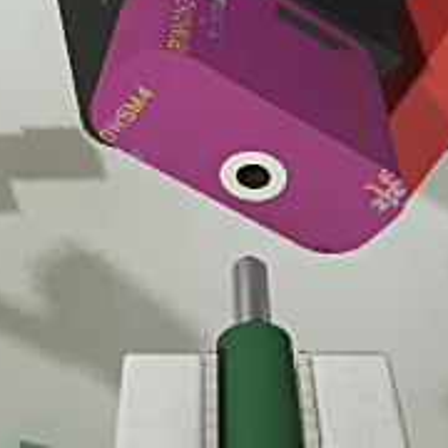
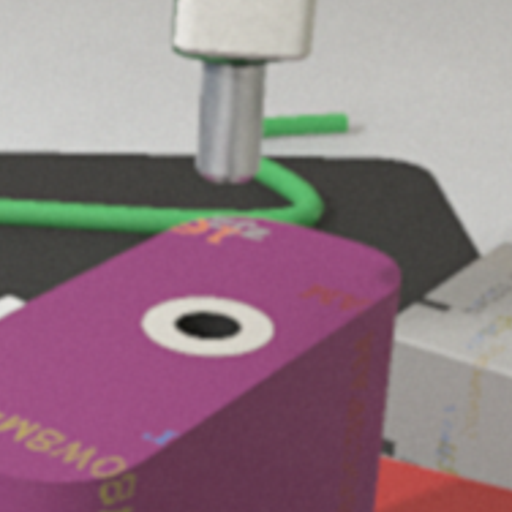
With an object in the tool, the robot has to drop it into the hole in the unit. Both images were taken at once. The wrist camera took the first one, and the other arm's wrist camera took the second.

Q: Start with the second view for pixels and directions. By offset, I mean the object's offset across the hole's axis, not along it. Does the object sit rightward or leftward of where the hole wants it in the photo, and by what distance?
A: Rightward, 0.9 mm

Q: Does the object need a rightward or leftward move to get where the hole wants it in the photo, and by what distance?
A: Leftward, 0.9 mm

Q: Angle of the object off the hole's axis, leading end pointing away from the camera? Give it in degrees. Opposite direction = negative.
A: -4

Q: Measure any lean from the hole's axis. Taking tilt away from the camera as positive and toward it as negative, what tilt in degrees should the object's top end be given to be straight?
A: -4°
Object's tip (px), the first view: (249, 264)
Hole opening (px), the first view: (253, 176)
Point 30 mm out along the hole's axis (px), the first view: (252, 378)
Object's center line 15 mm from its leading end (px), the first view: (256, 379)
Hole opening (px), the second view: (207, 325)
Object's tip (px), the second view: (227, 176)
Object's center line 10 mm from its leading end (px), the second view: (234, 62)
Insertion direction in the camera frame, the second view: [0.00, 0.91, 0.41]
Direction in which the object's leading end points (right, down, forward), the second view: [-0.01, 0.94, 0.34]
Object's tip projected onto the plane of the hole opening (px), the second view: (217, 329)
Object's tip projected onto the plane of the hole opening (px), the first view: (249, 180)

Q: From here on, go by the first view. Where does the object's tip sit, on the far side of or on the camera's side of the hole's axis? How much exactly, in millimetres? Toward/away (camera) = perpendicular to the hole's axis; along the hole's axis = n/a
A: 0.9 mm to the far side

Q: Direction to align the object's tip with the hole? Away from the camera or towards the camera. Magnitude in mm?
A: 0.9 mm towards

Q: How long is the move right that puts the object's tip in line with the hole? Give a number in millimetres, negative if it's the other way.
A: 0.6
